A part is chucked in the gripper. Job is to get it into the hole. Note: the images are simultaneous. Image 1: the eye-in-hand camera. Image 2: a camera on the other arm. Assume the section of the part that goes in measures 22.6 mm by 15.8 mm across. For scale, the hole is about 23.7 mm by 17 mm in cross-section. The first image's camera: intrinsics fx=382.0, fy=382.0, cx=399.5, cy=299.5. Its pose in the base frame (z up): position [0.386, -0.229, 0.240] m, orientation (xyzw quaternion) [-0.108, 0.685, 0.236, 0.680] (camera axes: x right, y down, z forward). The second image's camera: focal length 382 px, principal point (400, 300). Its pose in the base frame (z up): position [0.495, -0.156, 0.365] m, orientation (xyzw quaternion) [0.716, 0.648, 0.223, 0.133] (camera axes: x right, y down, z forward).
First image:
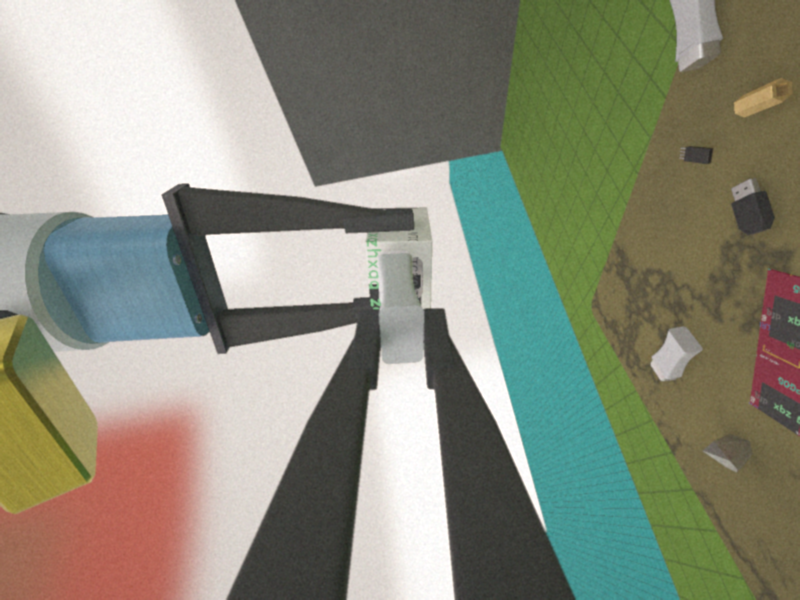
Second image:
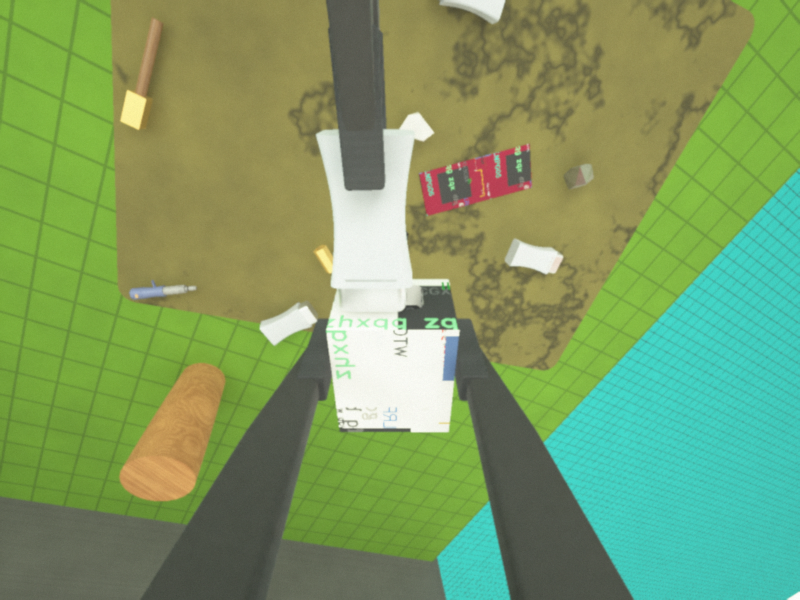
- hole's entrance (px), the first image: (406, 278)
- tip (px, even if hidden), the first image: (394, 270)
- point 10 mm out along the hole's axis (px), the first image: (406, 288)
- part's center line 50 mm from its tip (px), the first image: (401, 329)
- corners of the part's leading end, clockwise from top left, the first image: (378, 251), (409, 249), (409, 288), (380, 289)
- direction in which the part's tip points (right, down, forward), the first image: [-0.06, -0.52, 0.85]
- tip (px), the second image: (373, 301)
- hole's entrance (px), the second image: (390, 296)
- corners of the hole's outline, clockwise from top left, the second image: (360, 284), (421, 284), (424, 309), (356, 309)
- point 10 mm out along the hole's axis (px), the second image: (390, 272)
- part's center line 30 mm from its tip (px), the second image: (370, 217)
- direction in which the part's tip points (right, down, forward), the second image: [0.00, 0.88, 0.48]
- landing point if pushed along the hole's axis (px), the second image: (373, 305)
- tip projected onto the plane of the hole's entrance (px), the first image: (394, 268)

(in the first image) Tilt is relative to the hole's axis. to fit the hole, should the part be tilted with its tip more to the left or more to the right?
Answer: right

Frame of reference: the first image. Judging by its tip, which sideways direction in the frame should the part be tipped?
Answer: Right

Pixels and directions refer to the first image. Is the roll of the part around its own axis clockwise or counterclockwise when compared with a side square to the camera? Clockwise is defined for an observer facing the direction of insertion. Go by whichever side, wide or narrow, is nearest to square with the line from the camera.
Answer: clockwise

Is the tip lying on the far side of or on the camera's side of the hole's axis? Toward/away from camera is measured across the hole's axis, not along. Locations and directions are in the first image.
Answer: camera's side

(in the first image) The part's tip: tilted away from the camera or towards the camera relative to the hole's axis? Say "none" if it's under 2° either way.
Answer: none

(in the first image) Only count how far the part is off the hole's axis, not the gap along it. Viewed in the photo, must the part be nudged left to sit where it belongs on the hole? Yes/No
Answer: No

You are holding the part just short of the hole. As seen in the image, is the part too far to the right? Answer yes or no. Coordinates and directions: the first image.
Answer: No

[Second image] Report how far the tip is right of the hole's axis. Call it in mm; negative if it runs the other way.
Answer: -6.1
